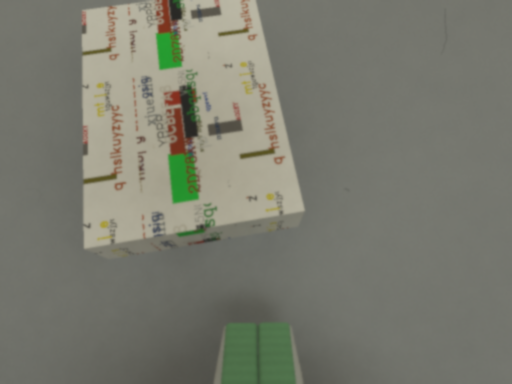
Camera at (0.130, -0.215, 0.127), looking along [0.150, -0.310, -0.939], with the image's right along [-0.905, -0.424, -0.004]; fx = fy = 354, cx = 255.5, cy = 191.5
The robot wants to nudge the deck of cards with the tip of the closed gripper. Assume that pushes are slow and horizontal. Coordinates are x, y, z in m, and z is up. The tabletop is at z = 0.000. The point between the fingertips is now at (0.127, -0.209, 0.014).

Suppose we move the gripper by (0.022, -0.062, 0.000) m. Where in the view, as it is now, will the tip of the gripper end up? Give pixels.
(275, 147)

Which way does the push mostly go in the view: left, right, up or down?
up

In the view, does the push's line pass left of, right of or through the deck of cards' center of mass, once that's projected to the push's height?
Right of it

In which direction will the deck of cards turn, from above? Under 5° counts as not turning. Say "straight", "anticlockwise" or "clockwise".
anticlockwise

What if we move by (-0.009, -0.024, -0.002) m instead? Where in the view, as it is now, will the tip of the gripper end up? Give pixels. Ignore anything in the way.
(315, 283)
